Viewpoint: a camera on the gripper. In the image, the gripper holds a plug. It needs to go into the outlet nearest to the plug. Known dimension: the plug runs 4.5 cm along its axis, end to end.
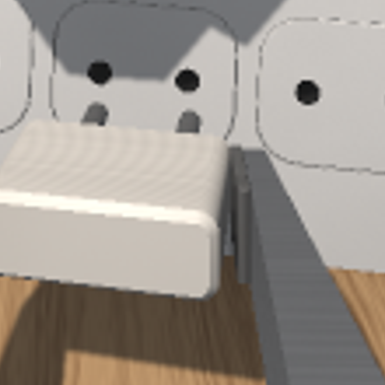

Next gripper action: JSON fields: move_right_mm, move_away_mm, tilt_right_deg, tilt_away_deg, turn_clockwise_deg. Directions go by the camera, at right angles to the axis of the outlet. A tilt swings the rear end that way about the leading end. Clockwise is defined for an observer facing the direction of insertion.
{"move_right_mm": -1.6, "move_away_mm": -1.8, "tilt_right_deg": 5, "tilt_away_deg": -1, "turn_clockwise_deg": 3}
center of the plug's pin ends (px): (144, 115)
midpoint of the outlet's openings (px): (143, 77)
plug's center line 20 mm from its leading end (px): (124, 166)
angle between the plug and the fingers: 10°
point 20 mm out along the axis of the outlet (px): (134, 120)
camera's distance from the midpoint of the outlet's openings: 23.2 cm
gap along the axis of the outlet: 13.2 mm
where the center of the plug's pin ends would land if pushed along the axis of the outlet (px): (149, 87)
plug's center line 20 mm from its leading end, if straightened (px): (134, 166)
